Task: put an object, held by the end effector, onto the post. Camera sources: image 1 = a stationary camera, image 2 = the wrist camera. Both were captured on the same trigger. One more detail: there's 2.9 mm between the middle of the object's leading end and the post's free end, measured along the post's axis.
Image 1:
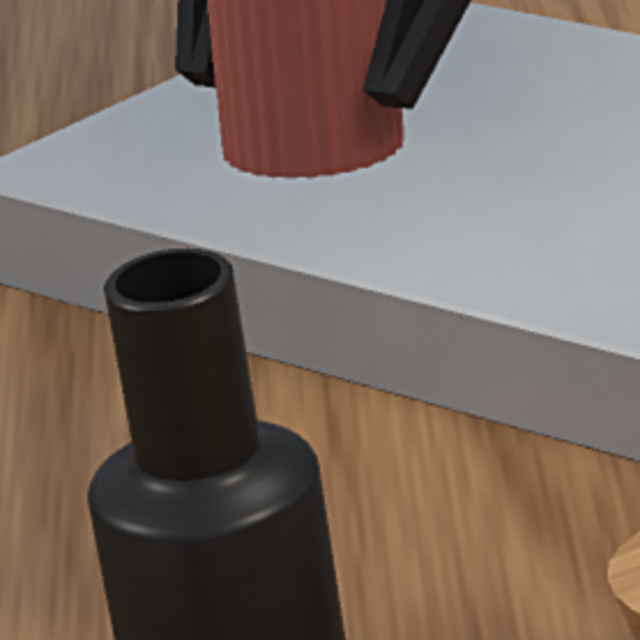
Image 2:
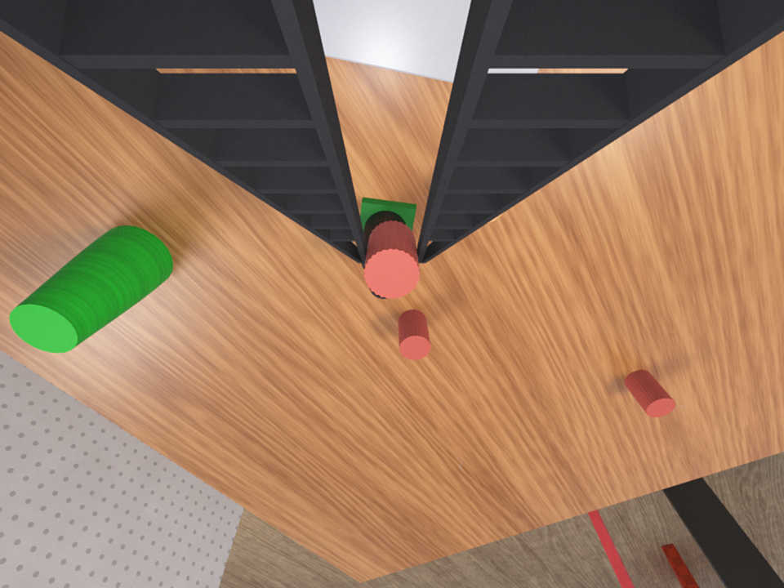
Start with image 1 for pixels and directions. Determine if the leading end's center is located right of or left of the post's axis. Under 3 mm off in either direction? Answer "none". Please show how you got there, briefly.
Leading end at [313, 147], post at [168, 277]
Gap along the axis ≈ 2.9 mm
Pushed straight on, it lands at [317, 174]
Its miss has a component of 163.6 px right
Scale that way ≈ 10.4 px/mm
Offset = 163.6 / 10.4 = 15.7 mm
So: Right

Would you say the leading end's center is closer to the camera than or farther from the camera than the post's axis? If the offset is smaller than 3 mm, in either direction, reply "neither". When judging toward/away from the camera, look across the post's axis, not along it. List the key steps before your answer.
Image 1: leading end at [313, 147], post at [168, 277]
Image 2: leading end at [392, 243], post at [384, 287]
Let g be the gap along the axis, d the offset away from image 1's camera, and s the offset to the right in image 1
s ≈ 15.7 mm
In image 1 it looks 10.1 mm out along the axis: 0.89 g + 0.45 d - 0.01 s = 10.1
In image 2 it looks -16.9 mm out along the axis: 0.59 g - 0.65 d - 0.48 s = -16.9
Solving: g = 2.9 mm, d = 17.0 mm
So: Farther

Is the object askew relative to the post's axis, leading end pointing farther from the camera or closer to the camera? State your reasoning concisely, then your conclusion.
If it were straight, the object would be seen about 65° from end-on
It's seen about 71° from end-on
Its back end leans 71 - 65 = 6° farther from the camera, so its leading end points closer to the camera
So: Closer

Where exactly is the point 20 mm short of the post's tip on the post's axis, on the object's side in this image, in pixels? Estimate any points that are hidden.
[134, 84]

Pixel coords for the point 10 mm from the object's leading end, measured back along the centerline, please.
[305, 48]

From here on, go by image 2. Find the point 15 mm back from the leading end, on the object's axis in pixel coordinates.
[391, 260]

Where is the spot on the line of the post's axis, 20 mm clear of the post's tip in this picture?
[383, 318]

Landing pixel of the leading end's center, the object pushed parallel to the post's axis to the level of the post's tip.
[392, 239]
